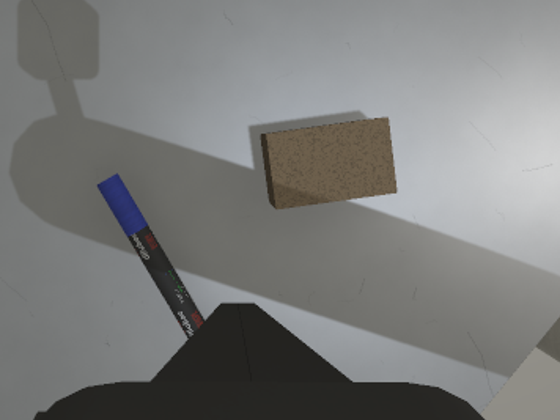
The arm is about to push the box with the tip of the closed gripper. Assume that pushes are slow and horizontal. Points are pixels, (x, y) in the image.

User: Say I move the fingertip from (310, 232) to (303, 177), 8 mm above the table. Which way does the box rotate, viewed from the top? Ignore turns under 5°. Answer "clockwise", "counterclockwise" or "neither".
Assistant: clockwise
